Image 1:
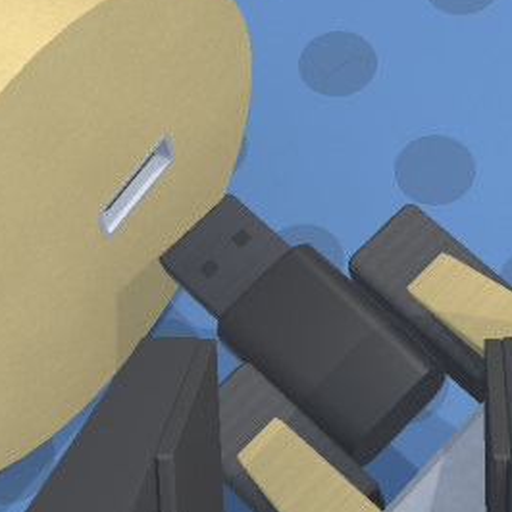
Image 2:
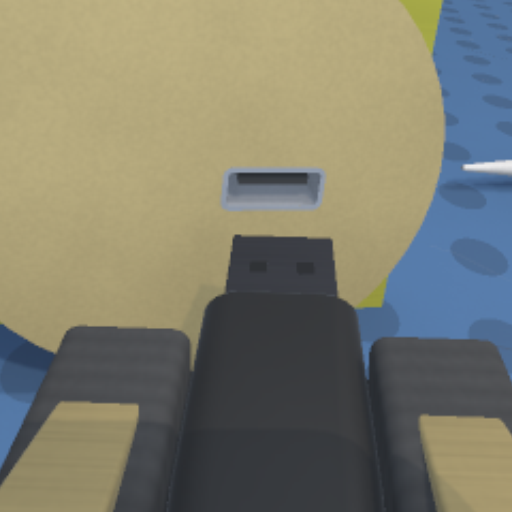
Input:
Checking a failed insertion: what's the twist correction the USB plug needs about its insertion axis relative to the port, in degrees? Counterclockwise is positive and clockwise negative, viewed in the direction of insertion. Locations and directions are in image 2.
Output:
-5°
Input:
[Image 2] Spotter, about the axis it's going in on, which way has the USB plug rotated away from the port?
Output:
Counterclockwise
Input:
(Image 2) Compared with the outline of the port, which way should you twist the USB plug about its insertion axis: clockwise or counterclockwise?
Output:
Twist it clockwise.
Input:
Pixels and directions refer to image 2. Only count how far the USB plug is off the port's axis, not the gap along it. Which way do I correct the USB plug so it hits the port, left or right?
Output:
right
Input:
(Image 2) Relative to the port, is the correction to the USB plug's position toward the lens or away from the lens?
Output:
Toward the lens
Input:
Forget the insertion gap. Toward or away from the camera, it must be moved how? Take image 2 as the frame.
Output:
Toward the camera
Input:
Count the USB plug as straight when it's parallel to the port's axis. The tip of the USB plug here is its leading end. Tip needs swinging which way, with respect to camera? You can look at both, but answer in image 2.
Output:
Toward the camera.
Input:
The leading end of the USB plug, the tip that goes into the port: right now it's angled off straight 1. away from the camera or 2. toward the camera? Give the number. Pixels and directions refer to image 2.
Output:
1
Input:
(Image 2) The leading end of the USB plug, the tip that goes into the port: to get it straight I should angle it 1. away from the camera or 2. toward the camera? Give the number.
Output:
2
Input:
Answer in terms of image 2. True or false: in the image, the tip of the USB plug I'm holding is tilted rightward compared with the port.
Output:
True
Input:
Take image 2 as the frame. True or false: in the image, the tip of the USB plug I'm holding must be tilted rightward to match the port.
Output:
False
